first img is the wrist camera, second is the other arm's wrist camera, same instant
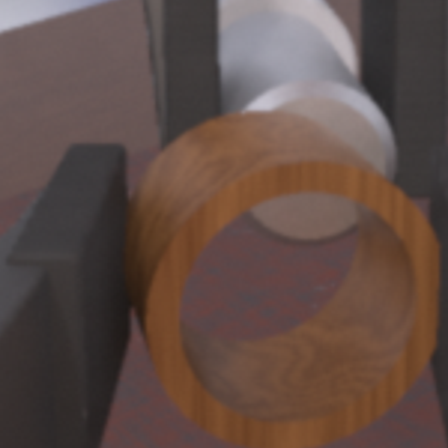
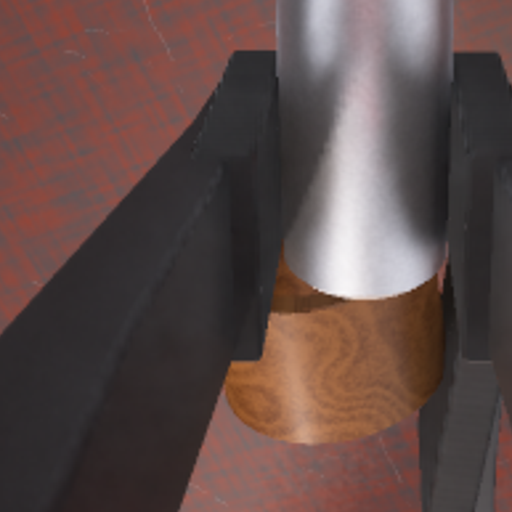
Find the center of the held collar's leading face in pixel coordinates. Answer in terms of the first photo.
(254, 240)

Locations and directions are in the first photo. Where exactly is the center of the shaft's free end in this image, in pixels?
(312, 168)

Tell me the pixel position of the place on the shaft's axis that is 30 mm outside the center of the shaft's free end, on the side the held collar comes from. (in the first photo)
(354, 262)

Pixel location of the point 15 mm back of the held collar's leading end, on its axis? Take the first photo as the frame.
(286, 288)

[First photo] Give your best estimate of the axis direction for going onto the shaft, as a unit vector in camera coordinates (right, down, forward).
[-0.13, -0.26, 0.96]

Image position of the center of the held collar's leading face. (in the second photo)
(314, 240)

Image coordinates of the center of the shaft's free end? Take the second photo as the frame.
(365, 259)

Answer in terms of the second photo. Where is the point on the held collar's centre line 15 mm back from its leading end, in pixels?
(330, 330)

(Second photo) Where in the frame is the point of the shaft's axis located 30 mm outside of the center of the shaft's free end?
(365, 440)

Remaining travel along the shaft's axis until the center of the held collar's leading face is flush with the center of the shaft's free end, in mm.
2.3 mm

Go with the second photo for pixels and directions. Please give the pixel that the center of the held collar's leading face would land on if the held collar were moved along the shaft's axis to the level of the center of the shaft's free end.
(313, 226)

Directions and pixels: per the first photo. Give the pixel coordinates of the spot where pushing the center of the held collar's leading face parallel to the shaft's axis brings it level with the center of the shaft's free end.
(252, 233)

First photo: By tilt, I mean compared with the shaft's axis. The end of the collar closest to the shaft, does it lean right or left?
It leans left.

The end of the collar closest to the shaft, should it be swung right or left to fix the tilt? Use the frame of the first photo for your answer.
It should be swung right.

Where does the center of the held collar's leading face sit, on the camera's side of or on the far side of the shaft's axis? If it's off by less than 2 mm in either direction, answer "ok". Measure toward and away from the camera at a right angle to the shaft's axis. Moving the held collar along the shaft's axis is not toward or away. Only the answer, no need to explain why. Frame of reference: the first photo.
Far side

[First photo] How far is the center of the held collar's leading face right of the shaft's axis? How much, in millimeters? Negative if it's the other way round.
-9.4

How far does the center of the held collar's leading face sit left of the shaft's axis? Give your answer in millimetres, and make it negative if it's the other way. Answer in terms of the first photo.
9.4
